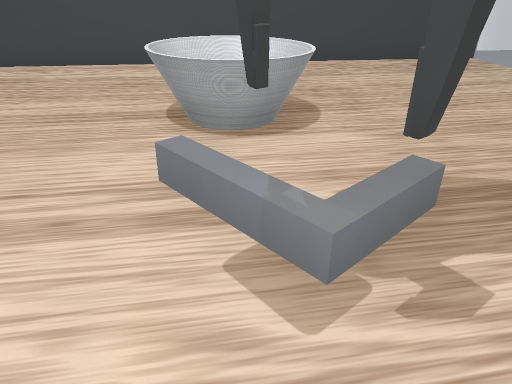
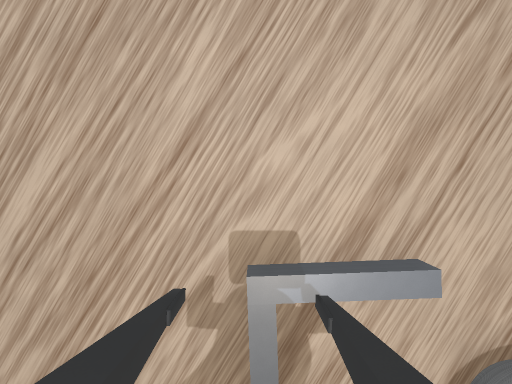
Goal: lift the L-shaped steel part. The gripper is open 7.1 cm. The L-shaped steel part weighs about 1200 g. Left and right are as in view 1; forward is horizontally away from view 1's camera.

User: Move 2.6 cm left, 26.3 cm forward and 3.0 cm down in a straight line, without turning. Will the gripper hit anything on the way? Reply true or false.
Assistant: true
